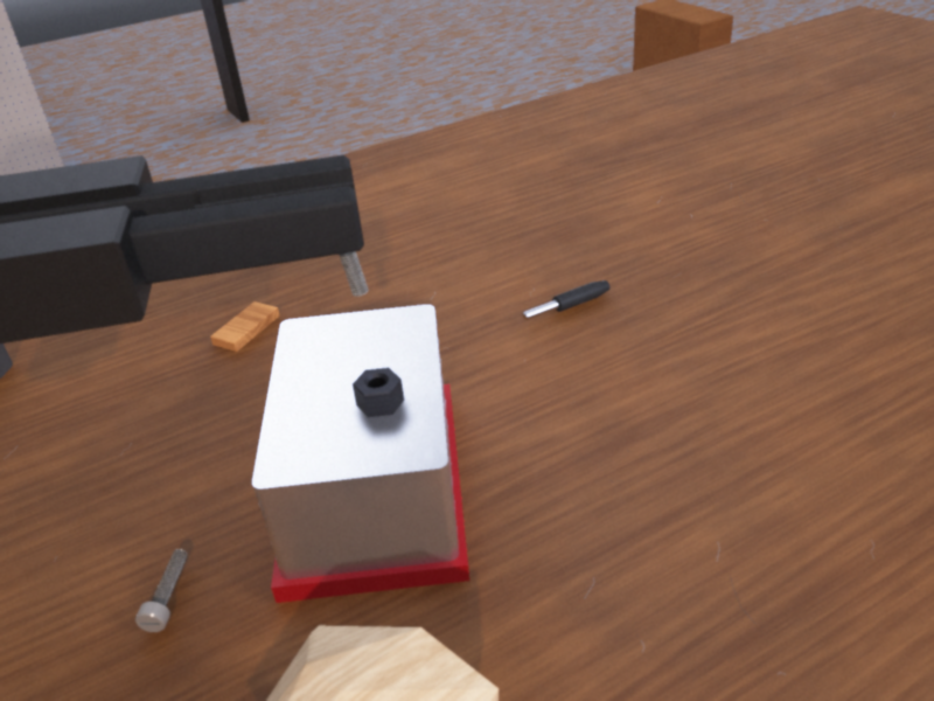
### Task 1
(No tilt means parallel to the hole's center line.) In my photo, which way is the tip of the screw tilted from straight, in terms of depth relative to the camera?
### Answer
Toward the camera
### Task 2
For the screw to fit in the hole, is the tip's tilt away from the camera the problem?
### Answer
No
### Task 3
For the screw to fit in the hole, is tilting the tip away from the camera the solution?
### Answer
Yes
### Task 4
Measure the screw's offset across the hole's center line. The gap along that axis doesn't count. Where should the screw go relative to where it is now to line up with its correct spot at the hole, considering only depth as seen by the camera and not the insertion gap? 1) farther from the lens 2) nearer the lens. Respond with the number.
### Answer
1
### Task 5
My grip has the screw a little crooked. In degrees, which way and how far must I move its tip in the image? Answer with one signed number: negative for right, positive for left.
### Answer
8°
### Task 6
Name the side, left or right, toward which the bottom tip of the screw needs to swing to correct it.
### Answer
left
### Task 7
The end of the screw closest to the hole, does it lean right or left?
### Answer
It leans right.
